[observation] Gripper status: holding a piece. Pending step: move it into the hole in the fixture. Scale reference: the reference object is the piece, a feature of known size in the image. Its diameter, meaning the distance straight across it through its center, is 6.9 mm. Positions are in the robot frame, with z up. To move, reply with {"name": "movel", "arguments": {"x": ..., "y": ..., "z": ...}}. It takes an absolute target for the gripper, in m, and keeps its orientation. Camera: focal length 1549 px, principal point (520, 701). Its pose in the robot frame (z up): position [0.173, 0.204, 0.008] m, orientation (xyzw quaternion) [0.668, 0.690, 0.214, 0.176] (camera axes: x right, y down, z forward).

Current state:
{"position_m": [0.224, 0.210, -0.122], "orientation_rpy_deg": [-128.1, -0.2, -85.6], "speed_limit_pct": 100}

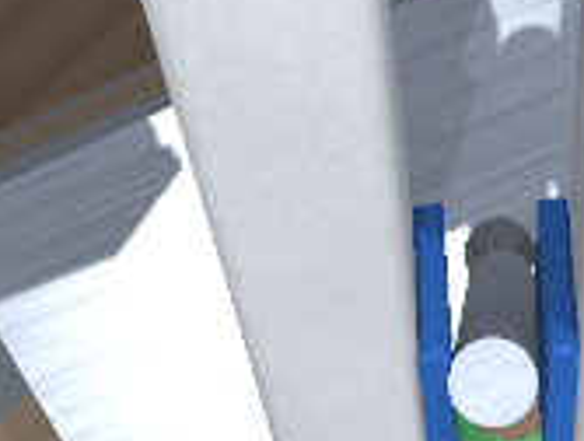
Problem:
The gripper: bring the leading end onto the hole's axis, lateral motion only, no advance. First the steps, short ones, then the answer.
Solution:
Now at [0.224, 0.210, -0.122]
Move by [-0.001, 0.000, 0.000]
x: 0.224 - 0.001 = 0.223
y: 0.210 + 0.000 = 0.210
z: -0.122 + 0.000 = -0.122
Answer: {"name": "movel", "arguments": {"x": 0.223, "y": 0.210, "z": -0.122}}
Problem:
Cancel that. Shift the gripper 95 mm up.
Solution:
{"name": "movel", "arguments": {"x": 0.224, "y": 0.210, "z": -0.027}}
